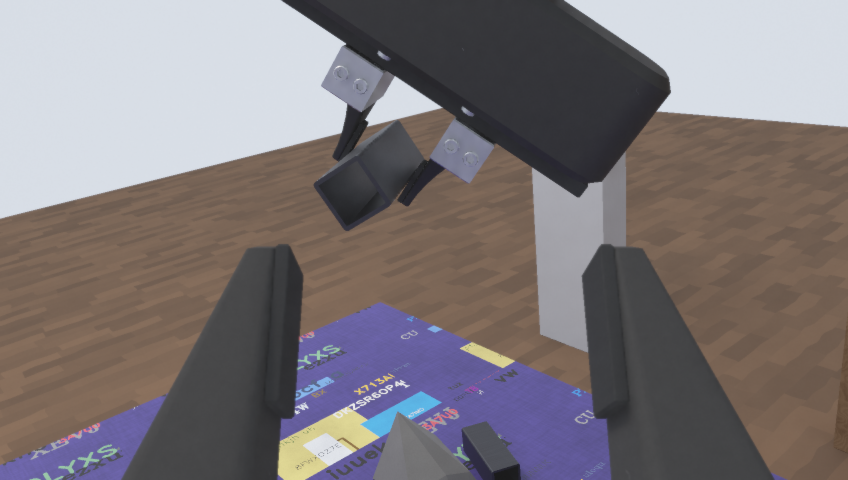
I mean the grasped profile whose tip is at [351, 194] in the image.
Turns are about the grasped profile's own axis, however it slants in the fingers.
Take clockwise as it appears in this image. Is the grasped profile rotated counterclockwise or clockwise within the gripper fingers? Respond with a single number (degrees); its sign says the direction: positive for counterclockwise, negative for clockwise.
-24

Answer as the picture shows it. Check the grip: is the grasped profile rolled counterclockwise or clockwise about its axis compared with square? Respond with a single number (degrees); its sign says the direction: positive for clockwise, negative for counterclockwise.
24

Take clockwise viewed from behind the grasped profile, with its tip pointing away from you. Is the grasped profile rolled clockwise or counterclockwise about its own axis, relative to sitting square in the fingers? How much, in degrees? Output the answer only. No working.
counterclockwise, 24 deg
